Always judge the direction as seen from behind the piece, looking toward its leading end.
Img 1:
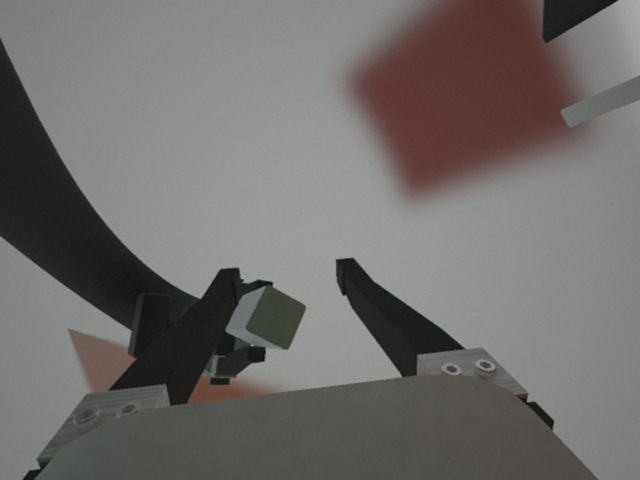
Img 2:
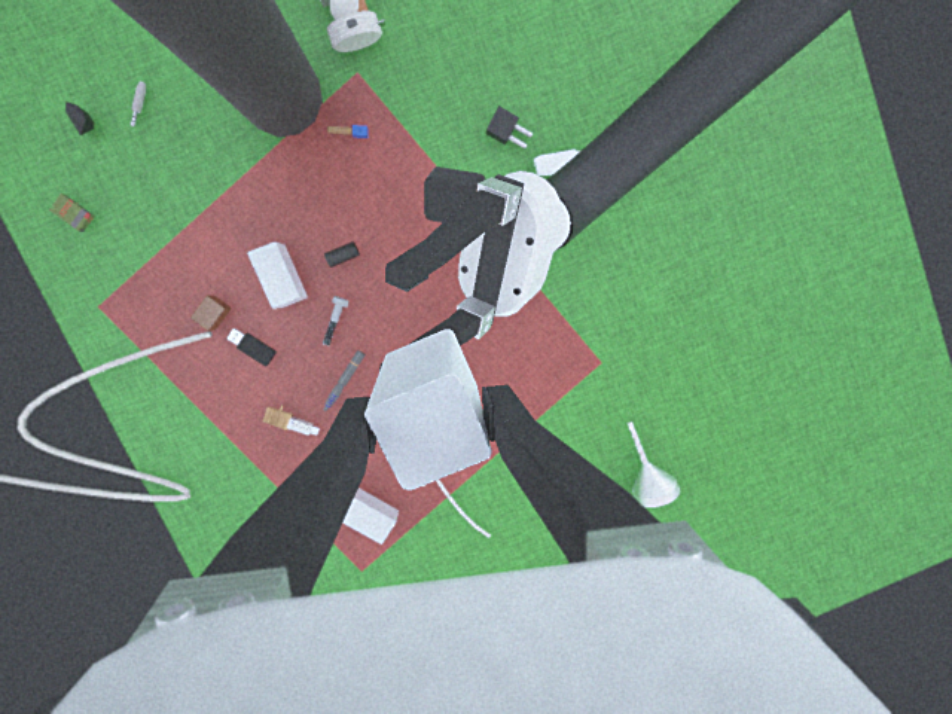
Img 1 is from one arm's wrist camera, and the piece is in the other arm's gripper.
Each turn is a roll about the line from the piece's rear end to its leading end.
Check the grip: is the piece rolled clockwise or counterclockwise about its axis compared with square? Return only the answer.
Counterclockwise
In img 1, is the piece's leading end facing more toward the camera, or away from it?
Toward
